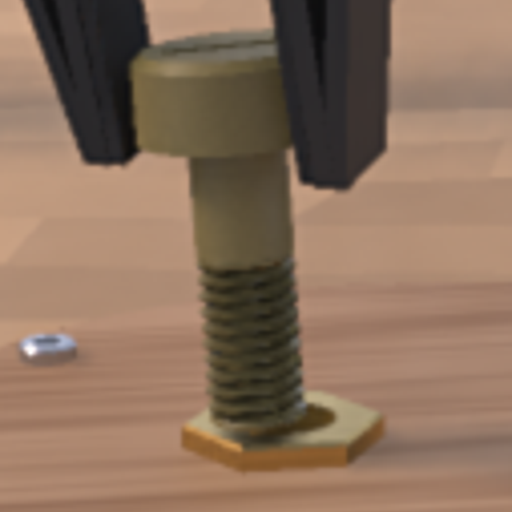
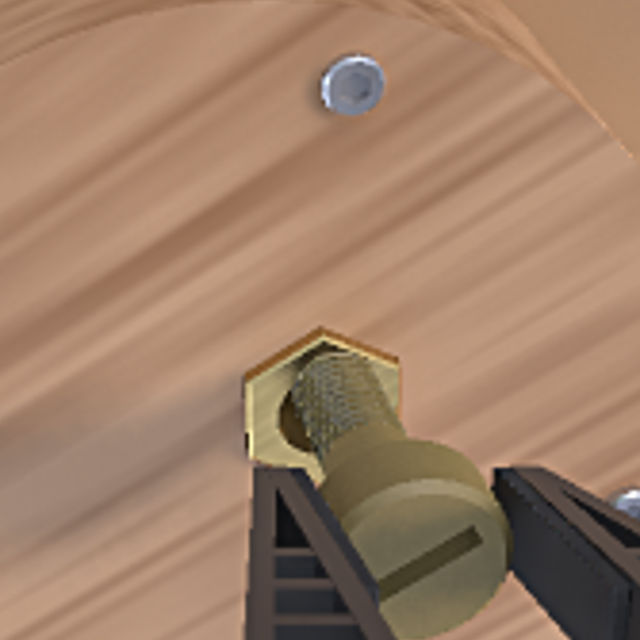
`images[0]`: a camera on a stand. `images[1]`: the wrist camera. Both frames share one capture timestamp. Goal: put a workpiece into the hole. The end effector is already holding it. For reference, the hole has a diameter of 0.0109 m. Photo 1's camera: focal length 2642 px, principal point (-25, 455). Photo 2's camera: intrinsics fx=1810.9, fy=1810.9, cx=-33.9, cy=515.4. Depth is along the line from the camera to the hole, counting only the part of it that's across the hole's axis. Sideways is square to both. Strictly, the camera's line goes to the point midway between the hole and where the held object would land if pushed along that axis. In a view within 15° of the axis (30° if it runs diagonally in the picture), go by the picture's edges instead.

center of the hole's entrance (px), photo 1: (282, 418)
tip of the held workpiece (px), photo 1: (257, 416)
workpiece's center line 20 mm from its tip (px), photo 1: (242, 220)
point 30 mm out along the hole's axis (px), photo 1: (275, 123)
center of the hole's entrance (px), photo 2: (324, 414)
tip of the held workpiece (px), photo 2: (333, 388)
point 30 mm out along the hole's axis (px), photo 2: (376, 562)
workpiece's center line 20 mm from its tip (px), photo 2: (376, 478)
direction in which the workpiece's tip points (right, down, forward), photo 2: [-0.05, -0.53, 0.85]
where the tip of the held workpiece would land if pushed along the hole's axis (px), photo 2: (331, 382)
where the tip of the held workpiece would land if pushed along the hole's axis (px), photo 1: (257, 429)
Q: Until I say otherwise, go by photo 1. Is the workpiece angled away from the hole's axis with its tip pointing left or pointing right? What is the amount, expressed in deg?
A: 3° right
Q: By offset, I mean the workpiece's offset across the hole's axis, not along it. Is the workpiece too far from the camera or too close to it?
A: Too close to the camera, by 4 mm.
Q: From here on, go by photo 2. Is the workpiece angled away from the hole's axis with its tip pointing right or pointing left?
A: left
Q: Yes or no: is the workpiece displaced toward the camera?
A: Yes
